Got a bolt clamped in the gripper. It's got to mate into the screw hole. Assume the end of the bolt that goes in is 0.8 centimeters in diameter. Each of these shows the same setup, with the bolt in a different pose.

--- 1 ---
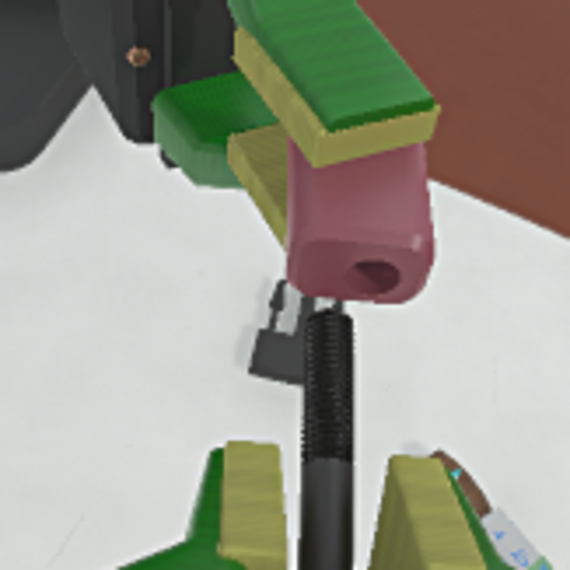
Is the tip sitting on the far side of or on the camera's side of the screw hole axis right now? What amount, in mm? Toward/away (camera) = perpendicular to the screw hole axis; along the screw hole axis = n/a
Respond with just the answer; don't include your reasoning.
8.5 mm to the far side
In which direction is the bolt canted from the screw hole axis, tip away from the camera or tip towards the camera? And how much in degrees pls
0°
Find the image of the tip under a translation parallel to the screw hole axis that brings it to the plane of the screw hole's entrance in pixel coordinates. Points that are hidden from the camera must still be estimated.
[328, 311]

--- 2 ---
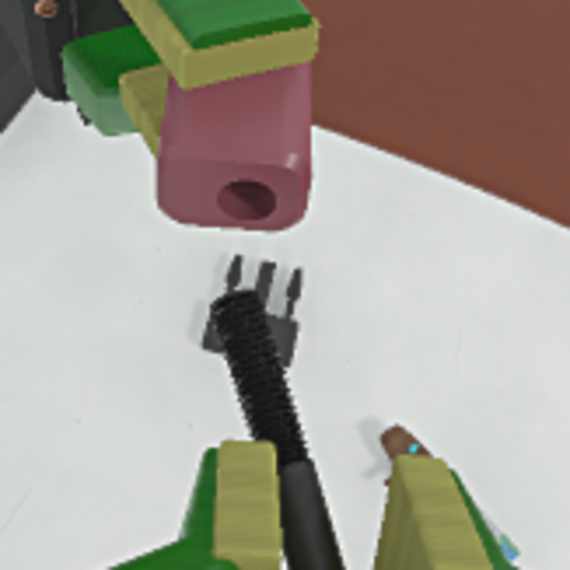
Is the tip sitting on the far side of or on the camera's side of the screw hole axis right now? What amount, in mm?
10.6 mm to the far side
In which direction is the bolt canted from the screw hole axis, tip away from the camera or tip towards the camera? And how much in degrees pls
19° towards
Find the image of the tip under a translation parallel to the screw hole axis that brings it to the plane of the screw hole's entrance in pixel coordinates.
[237, 248]

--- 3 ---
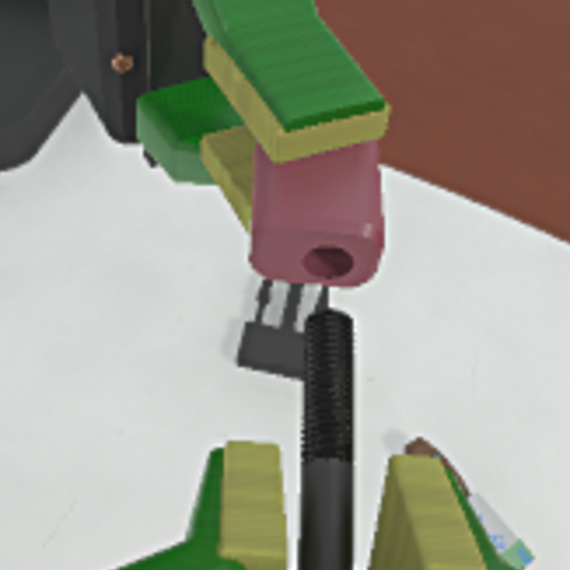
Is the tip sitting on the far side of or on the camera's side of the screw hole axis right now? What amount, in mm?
0.0 mm
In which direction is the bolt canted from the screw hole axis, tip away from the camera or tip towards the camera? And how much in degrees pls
0°
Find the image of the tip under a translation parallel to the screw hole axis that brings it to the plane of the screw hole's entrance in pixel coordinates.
[328, 263]

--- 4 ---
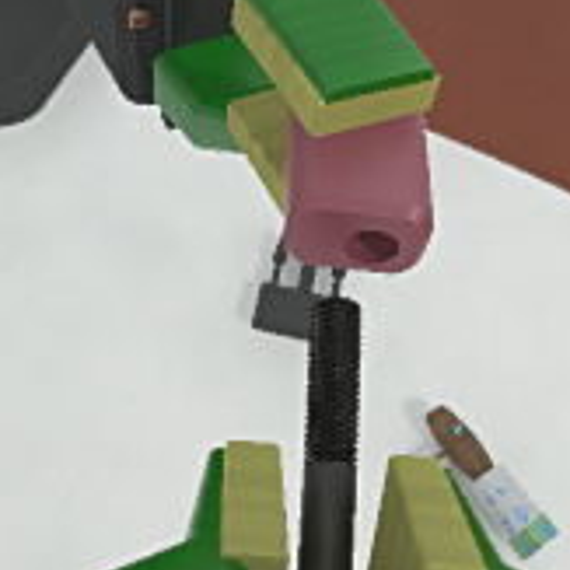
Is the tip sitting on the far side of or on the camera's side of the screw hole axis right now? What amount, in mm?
5.6 mm to the far side
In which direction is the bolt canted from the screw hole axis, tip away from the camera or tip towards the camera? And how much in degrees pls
5° towards
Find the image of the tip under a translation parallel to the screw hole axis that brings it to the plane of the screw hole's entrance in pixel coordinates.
[335, 269]

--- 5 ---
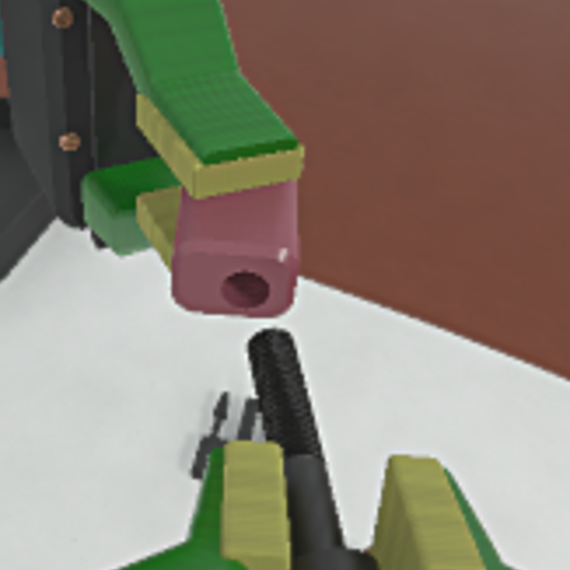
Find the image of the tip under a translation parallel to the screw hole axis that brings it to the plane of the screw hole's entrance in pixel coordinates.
[270, 292]

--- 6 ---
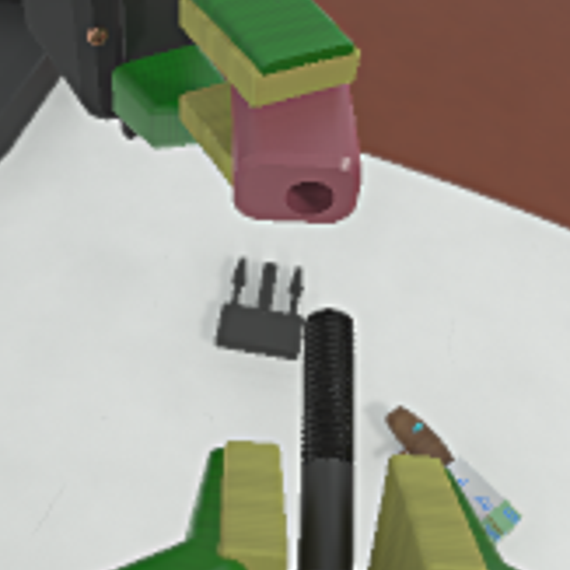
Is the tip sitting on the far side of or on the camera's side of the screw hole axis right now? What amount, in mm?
1.9 mm to the far side
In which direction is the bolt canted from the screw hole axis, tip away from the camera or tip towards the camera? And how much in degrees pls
0°
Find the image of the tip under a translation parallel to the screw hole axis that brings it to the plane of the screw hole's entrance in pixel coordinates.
[318, 205]

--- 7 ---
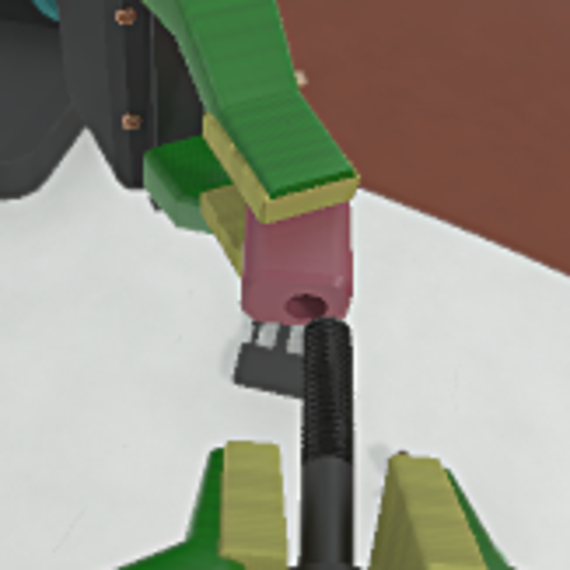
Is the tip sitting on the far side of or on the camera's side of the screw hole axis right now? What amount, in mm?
24.2 mm to the camera's side
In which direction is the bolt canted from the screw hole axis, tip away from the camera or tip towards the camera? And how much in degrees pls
4° away
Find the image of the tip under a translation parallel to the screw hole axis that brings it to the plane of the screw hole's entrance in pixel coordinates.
[326, 224]

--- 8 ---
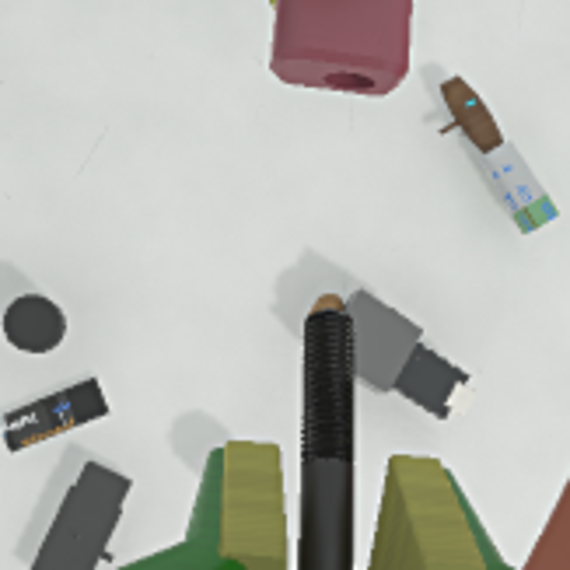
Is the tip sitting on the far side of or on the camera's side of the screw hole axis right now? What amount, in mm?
1.6 mm to the camera's side
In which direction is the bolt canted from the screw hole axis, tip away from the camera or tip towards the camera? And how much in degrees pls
33° away
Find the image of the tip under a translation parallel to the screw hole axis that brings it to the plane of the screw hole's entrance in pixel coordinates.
[352, 78]
